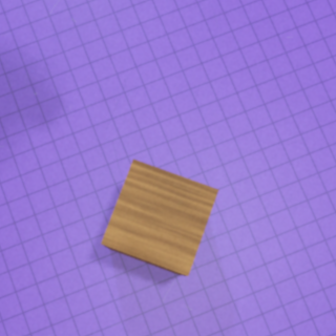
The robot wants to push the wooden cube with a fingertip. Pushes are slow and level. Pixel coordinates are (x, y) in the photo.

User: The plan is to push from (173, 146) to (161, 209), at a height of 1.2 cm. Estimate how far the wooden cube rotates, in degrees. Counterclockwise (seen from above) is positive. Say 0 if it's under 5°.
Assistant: 0
